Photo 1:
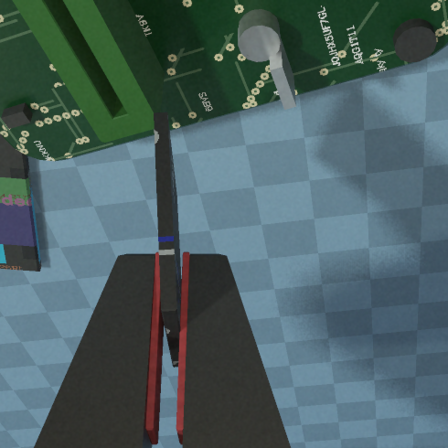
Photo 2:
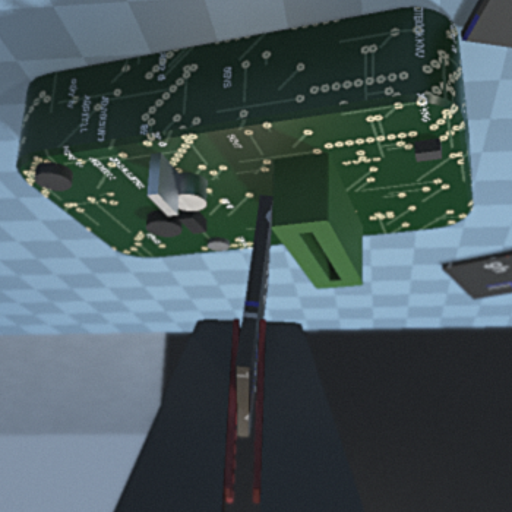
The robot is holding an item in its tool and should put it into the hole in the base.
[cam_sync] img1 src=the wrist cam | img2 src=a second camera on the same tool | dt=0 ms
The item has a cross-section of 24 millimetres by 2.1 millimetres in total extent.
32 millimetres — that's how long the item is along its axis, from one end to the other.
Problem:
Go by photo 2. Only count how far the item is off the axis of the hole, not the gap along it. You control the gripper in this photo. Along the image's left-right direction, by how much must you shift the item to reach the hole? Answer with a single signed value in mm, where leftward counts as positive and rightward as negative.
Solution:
-11 mm
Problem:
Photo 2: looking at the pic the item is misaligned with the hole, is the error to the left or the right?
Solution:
to the left
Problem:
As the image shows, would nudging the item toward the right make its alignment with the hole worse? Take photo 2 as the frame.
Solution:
No
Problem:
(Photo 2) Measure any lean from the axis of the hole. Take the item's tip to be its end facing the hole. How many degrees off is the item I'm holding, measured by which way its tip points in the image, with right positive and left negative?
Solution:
4°
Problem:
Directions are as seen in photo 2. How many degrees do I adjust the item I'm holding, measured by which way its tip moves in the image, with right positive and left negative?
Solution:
-4°
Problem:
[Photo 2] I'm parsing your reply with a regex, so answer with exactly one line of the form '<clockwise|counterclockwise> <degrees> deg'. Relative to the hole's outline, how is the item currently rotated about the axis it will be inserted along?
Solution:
clockwise 19 deg
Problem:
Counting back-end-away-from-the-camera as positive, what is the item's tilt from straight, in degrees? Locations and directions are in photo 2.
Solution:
-15 degrees
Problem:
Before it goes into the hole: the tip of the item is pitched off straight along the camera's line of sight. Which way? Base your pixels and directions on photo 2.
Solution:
Away from the lens
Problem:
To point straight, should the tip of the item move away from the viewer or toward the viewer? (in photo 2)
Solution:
toward
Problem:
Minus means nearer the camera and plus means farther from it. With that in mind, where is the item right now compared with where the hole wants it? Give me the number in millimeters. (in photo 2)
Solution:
-17 mm
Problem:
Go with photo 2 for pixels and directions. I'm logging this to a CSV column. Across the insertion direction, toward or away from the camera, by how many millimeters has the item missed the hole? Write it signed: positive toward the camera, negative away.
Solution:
17
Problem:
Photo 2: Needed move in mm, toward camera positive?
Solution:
-17 mm
